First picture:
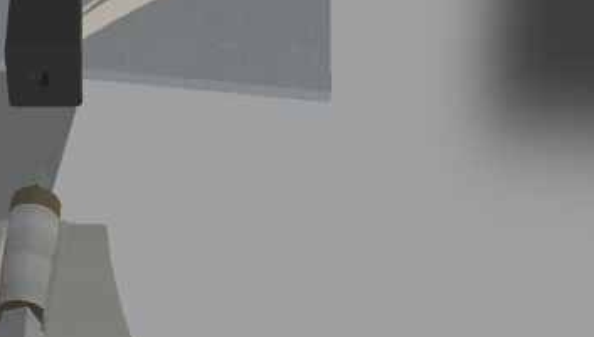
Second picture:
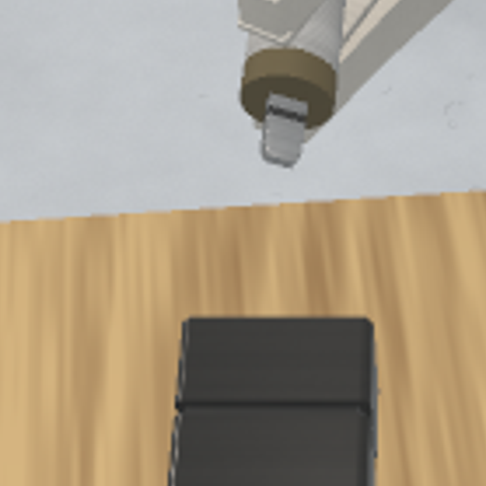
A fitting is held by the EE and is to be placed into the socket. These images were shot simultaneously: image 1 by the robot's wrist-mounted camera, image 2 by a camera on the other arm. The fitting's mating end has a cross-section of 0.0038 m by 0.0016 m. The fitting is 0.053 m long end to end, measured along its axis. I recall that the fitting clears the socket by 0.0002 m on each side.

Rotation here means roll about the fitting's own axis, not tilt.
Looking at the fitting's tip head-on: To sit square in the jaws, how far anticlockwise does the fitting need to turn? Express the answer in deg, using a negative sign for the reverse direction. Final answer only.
22
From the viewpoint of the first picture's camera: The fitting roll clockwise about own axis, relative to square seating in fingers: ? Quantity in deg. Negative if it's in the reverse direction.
-22
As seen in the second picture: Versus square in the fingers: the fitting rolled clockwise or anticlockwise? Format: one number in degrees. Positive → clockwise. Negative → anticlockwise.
22
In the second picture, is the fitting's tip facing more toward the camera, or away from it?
Toward
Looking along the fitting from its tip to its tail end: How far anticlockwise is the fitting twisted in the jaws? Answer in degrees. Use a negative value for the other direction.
-22
